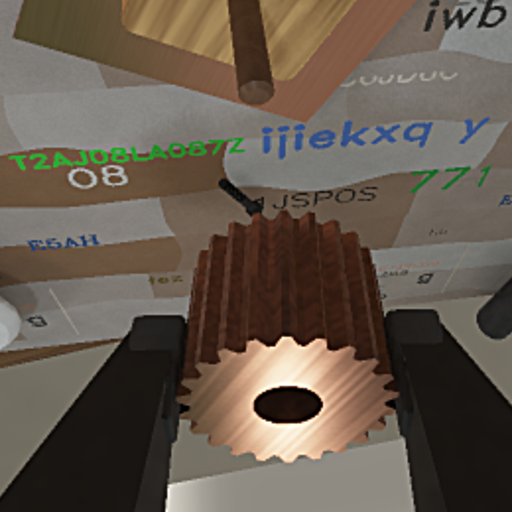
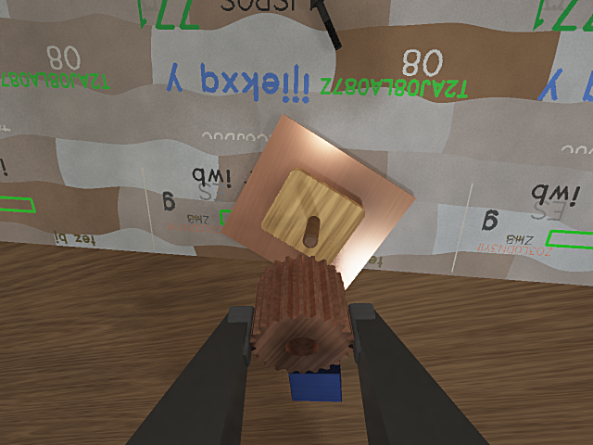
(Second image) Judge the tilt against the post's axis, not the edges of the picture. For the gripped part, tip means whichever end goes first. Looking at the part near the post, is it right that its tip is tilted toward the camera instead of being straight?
Yes
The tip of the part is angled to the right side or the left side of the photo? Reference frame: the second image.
It is angled to the left side.
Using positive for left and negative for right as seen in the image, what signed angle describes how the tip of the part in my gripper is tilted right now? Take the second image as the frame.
9.2°
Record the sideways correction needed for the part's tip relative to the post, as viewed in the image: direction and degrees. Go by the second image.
Right, 9.2°
